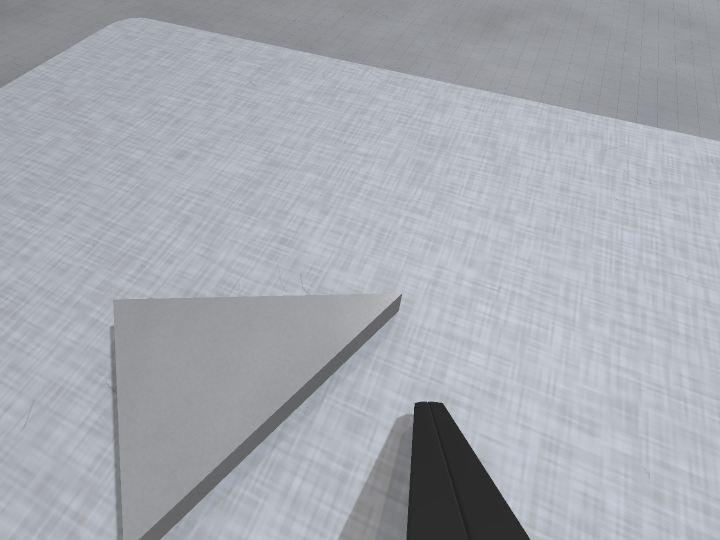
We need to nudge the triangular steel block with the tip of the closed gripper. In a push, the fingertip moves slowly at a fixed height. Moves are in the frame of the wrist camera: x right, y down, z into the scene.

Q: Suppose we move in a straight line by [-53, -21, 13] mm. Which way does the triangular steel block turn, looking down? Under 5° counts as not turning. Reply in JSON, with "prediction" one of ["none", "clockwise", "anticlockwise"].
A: {"prediction": "anticlockwise"}
